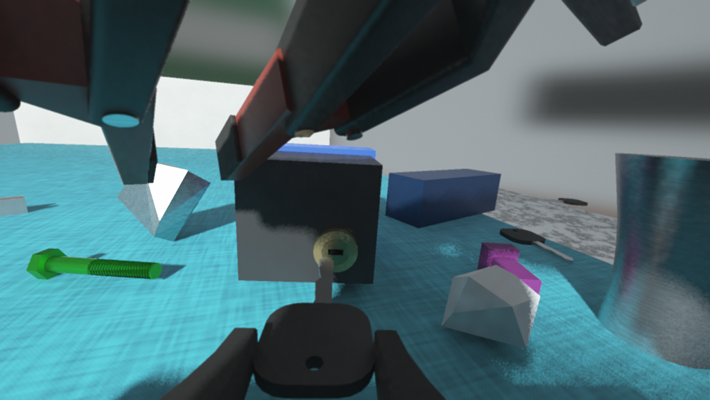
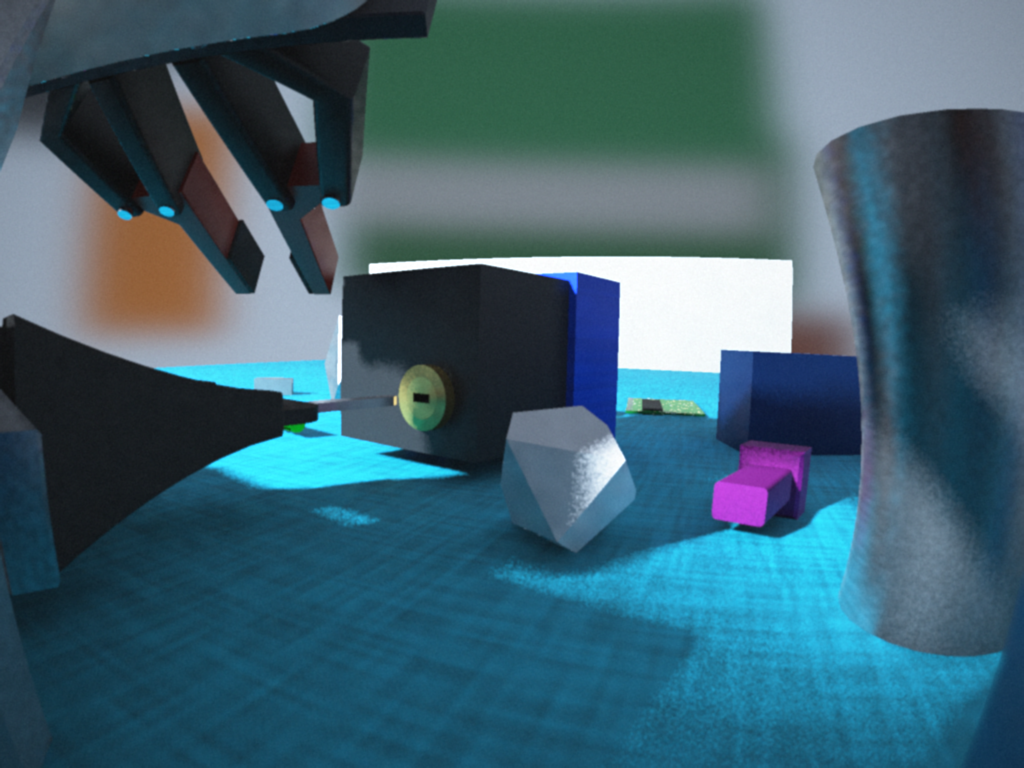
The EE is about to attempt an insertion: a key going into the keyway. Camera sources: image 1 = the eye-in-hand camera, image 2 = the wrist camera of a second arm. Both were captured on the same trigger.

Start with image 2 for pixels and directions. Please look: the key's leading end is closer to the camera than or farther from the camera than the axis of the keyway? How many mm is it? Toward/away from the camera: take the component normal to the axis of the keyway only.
Farther, 3.9 mm
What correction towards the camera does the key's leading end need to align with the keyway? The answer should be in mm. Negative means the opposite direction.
+3.9
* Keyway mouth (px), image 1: (335, 252)
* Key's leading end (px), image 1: (325, 259)
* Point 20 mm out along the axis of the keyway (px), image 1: (334, 275)
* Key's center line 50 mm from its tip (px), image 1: (315, 354)
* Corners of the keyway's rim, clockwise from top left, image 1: (328, 249), (343, 249), (343, 255), (327, 254)
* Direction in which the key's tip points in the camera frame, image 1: [-0.05, -0.24, 0.97]
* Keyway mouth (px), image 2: (421, 398)
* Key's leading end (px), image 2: (394, 399)
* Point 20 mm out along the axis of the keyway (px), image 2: (368, 402)
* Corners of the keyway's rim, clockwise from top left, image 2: (413, 392), (429, 394), (429, 403), (413, 401)
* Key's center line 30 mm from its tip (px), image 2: (307, 407)
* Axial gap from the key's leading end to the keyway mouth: 7.1 mm
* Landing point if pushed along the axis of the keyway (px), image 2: (411, 398)
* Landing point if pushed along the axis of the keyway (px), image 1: (326, 252)
